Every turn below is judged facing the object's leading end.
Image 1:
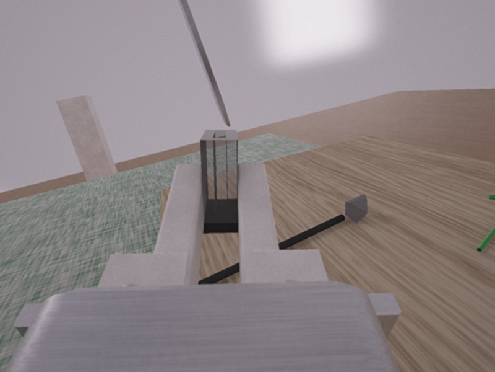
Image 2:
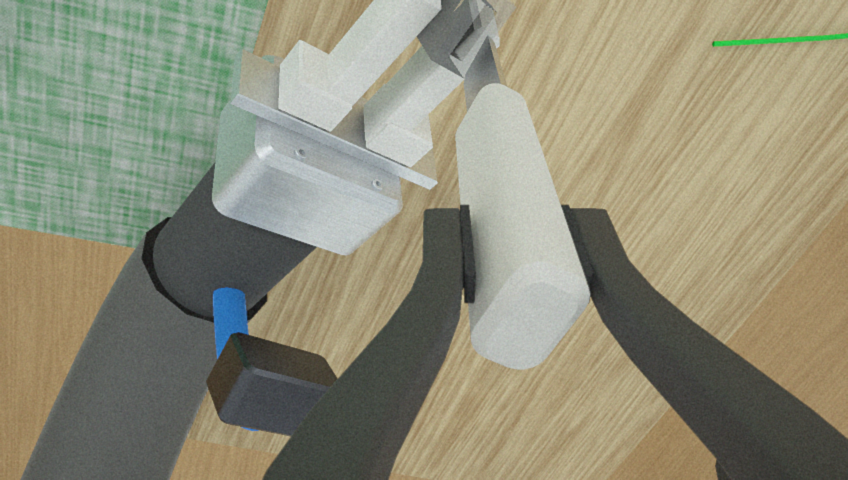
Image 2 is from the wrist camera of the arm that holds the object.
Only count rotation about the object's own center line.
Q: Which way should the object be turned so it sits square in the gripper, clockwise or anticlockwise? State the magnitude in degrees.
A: 28° clockwise
